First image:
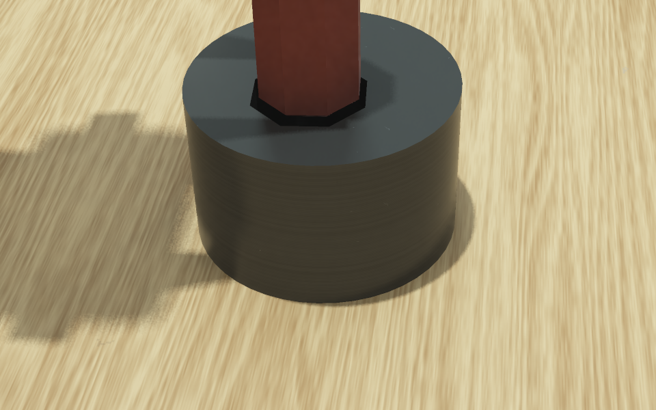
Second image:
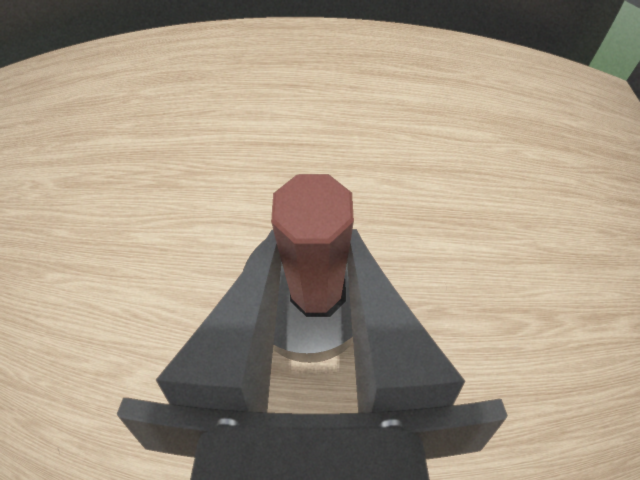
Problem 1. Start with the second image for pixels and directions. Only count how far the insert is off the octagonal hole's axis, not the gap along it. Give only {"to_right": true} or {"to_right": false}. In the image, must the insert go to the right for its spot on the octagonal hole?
{"to_right": true}
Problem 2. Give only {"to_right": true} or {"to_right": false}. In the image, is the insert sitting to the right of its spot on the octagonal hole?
{"to_right": false}
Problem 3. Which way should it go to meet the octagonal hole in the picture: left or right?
Right
